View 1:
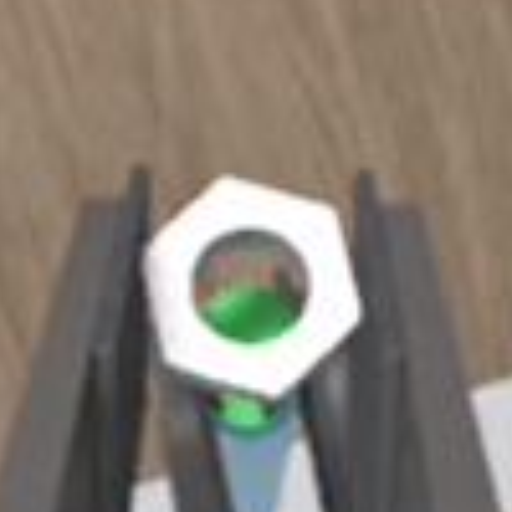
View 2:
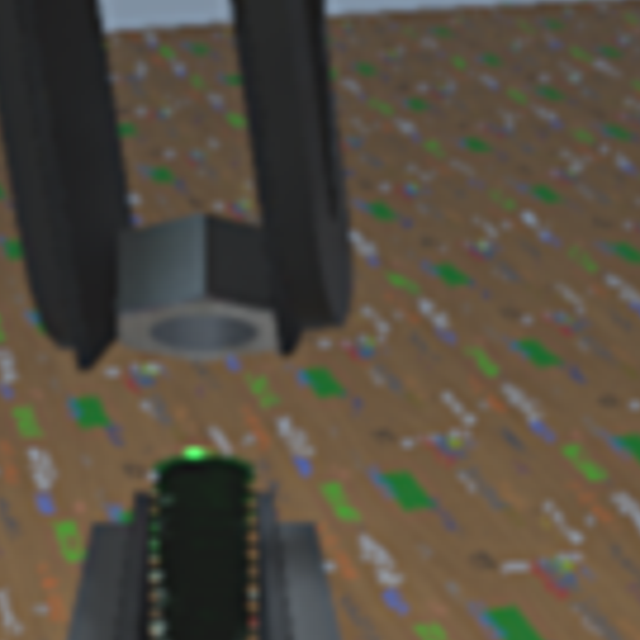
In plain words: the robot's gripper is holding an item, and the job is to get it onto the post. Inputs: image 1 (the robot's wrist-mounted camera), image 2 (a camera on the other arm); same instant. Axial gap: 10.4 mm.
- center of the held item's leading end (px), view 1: (249, 306)
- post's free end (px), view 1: (248, 334)
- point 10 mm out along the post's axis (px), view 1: (249, 307)
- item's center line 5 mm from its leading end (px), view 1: (249, 291)
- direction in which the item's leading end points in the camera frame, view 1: [0.03, 0.41, 0.91]
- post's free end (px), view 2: (203, 465)
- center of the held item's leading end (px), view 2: (203, 333)
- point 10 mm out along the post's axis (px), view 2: (203, 337)
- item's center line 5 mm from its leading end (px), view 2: (203, 271)
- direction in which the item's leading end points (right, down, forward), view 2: [0.00, 0.92, -0.38]
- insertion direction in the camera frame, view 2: [0.00, 0.92, -0.38]
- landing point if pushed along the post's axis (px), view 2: (203, 465)
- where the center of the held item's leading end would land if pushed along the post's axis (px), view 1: (248, 334)
